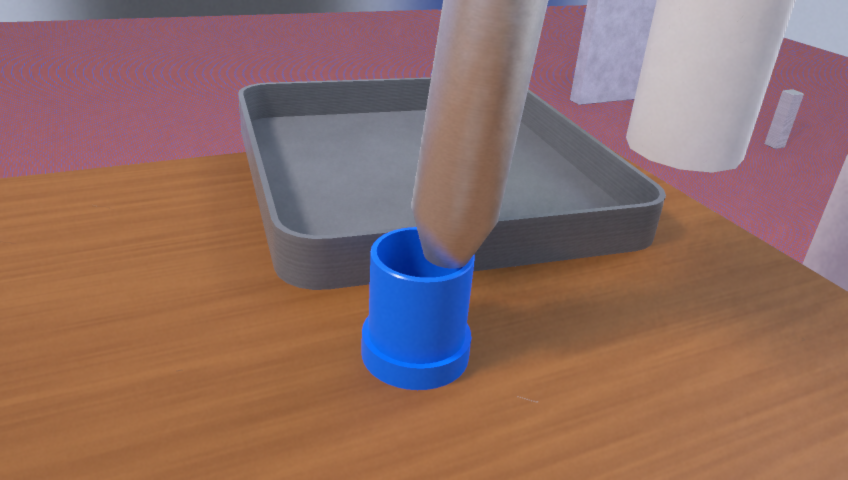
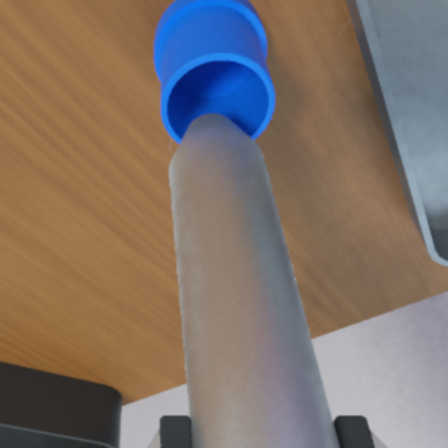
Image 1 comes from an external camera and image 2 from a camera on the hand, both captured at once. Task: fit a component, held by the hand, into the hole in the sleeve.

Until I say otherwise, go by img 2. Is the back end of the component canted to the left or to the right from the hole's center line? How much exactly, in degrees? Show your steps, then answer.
Tip at (210, 133)
50 mm back along its center line: (234, 276)
If it were straight, that would be at (225, 265)
The difference has a component of 7.5 px to the right
At about 4.63 px/mm, that's 7.5 / 4.63 = 1.6 mm
Its back end leans asin(1.6 / 50) = 2° that way, so its tip points to the left
So: Right, 2 degrees
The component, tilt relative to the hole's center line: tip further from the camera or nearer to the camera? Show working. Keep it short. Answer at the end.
Tip at (210, 133)
50 mm back along its center line: (234, 276)
If it were straight, that would be at (225, 265)
The difference has a component of 12.4 px further from the camera
At about 2.98 px/mm, that's 12.4 / 2.98 = 4.2 mm
Its back end leans asin(4.2 / 50) = 5° that way, so its tip points nearer to the camera
So: Nearer
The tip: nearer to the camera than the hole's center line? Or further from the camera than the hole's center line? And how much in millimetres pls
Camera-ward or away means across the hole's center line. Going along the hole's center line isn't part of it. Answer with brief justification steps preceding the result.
Img 2: tip at (210, 133), hole at (217, 108)
Img 1: tip at (446, 256), hole at (422, 252)
Let g be the gap along the axis, d the offset away from img 2's camera, and s the offset to the right in img 2
s ≈ -2.8 mm
In img 2 it looks 6.2 mm out along the axis: 0.53 g + 0.85 d + 0.02 s = 6.2
In img 1 it looks -0.8 mm out along the axis: 0.86 g + 0.01 d + 0.52 s = -0.8
Solving: g = 0.7 mm, d = 6.9 mm
So: Further, 6.9 mm
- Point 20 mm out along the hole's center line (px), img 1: (427, 191)
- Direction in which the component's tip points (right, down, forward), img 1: [-0.15, 0.87, 0.47]
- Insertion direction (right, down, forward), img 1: [-0.07, 0.86, 0.50]
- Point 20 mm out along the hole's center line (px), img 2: (223, 152)
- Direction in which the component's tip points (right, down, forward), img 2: [-0.03, -0.79, 0.62]
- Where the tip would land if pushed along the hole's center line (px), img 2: (209, 131)
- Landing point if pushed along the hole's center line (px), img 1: (446, 258)
